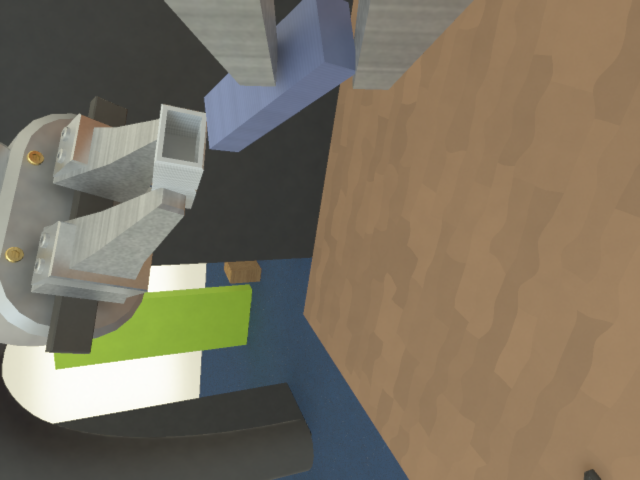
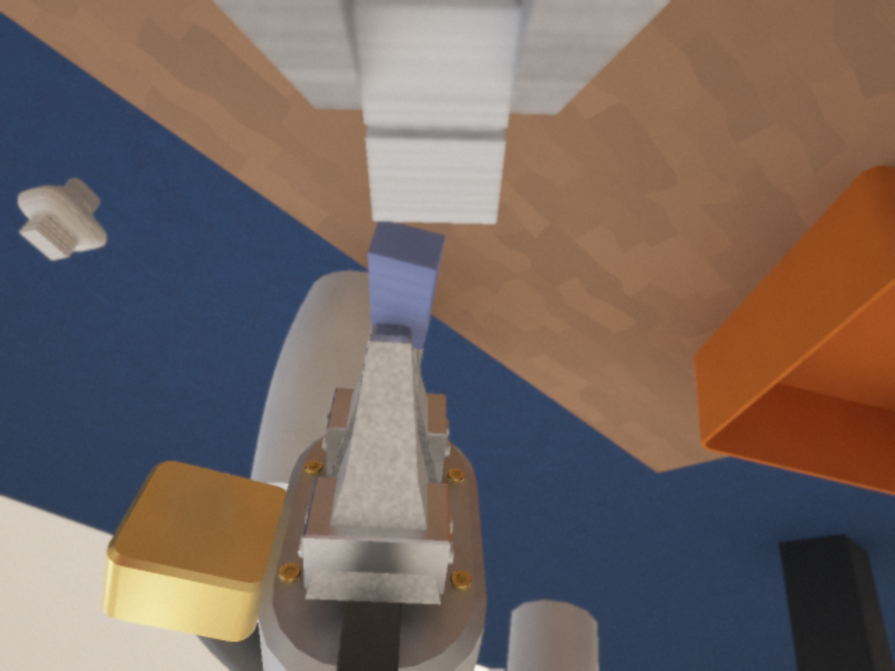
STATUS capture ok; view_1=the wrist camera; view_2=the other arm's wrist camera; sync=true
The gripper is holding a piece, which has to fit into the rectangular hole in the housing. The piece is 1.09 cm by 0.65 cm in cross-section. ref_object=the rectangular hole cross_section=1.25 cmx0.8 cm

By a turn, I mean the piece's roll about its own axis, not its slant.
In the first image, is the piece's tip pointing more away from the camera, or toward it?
Away
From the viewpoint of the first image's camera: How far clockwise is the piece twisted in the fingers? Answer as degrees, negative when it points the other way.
-11
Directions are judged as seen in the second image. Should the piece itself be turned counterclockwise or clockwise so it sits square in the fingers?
Counterclockwise
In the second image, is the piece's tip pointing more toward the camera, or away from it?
Toward
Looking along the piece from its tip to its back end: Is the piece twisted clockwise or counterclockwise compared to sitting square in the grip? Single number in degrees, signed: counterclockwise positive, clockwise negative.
-11
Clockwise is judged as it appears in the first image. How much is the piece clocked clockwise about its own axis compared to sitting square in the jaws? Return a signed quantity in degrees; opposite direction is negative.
-11
